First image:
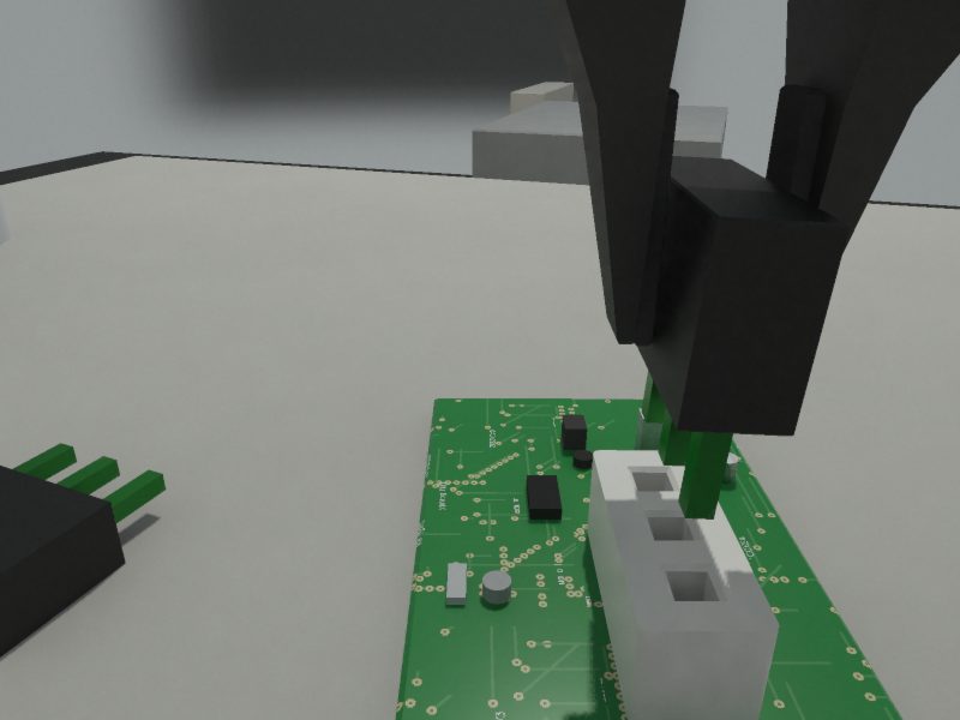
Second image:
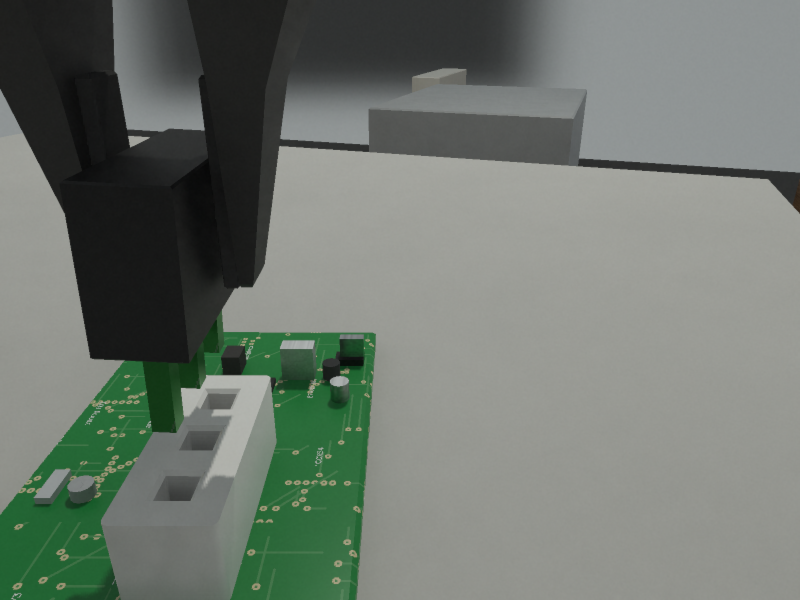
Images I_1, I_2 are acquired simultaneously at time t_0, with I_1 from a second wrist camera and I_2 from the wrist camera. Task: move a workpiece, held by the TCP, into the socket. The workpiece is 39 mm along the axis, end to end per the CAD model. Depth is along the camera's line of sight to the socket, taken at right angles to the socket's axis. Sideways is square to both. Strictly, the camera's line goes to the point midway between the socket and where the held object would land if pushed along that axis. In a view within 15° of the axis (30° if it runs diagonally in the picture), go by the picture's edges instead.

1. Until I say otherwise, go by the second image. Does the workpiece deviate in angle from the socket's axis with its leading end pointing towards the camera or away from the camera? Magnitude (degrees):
away, 1°

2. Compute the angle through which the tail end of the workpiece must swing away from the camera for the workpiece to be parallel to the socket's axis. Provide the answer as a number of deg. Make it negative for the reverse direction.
1

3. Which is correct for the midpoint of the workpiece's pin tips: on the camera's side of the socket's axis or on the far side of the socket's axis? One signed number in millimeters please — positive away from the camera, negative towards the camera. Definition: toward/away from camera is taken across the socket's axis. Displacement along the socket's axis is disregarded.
1.7

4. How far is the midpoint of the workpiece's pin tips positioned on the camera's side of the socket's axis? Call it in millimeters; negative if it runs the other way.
-1.7
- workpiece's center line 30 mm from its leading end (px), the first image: x=712, y=253

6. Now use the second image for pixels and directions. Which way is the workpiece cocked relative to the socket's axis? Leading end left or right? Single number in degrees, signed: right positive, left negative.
-3

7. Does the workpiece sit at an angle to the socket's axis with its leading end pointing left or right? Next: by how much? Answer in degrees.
left, 3°
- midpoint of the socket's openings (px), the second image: x=199, y=437
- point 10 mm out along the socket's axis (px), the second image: x=191, y=388

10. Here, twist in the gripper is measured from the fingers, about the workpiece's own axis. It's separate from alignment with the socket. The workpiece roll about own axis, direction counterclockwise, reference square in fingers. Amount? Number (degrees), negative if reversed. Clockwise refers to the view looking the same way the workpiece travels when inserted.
0
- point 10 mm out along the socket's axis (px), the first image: x=678, y=466
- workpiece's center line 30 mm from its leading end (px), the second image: x=175, y=211
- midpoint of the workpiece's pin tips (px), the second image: x=192, y=382
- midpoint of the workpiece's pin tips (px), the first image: x=673, y=459
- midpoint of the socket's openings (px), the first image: x=670, y=524

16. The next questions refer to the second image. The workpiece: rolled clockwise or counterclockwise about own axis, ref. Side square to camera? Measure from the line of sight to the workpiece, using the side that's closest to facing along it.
clockwise
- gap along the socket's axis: 10.1 mm
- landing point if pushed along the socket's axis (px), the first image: x=665, y=517
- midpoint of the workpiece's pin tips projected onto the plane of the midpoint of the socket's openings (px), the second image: x=200, y=431
